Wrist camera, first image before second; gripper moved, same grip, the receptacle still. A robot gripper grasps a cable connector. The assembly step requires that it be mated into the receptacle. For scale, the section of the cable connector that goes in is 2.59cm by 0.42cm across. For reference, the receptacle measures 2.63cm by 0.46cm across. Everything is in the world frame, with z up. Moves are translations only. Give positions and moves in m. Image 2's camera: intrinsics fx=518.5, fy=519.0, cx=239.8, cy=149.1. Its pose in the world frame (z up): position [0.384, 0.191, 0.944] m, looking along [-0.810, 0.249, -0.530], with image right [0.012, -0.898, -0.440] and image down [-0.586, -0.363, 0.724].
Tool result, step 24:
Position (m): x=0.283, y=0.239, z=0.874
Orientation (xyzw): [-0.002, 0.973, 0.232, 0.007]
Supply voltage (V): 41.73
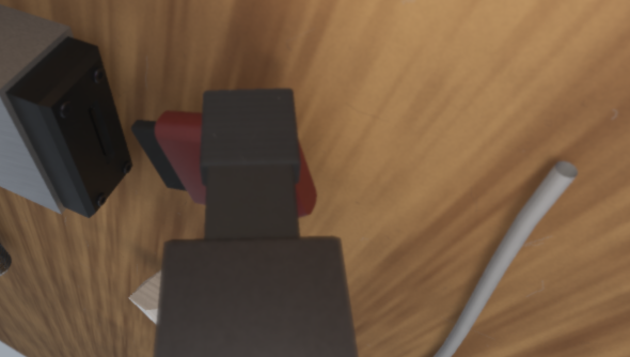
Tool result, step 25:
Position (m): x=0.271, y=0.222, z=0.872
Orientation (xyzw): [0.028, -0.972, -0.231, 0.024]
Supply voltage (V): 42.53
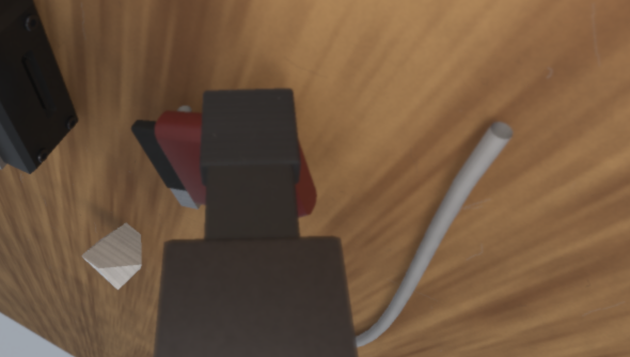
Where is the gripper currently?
x=0.271, y=0.222, z=0.872
